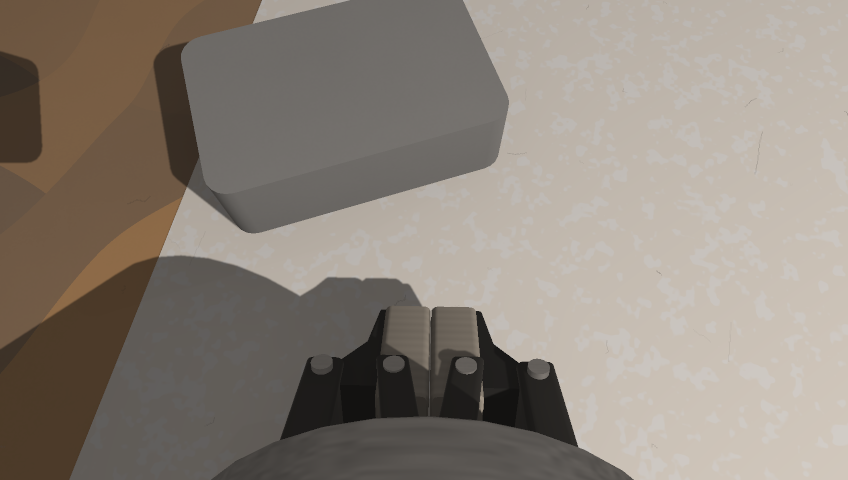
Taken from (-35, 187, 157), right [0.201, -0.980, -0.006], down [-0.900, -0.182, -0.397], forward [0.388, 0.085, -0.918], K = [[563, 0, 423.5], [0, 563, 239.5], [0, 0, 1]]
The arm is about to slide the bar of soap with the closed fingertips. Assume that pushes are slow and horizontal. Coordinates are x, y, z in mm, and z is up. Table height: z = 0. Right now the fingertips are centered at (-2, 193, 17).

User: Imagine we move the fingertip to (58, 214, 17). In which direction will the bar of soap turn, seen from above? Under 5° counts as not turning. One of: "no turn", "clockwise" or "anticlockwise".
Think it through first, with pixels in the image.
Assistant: The push goes from (430, 337) to (400, 128).
In the image, it goes mostly up.
The center of mass is at (347, 104). Projected to the push's height, it's at (345, 95).
The push's line passes right of the center of mass.
Pushing up, right of the center of mass, turns it counterclockwise.
Answer: anticlockwise

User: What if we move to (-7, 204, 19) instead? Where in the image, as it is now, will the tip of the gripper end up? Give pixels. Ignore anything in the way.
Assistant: (381, 347)

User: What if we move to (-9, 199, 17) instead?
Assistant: (400, 362)
